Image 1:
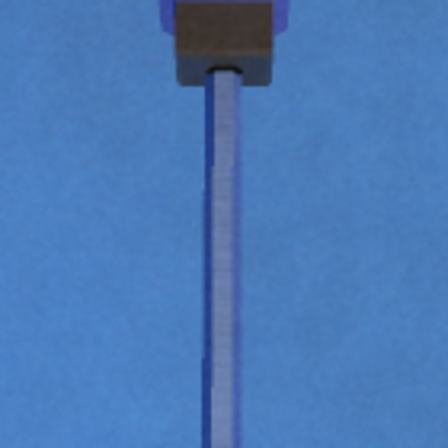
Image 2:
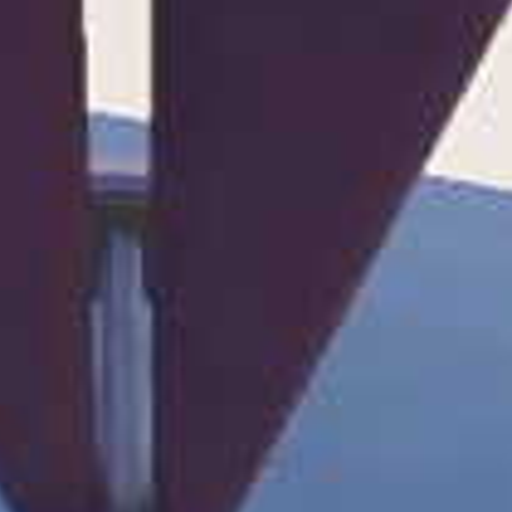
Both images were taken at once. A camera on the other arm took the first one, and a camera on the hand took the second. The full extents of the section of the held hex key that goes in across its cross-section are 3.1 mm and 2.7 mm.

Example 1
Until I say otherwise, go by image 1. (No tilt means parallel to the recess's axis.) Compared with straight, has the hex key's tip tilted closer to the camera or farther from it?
Closer to the camera.

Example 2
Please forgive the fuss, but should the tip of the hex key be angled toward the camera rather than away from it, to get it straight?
No
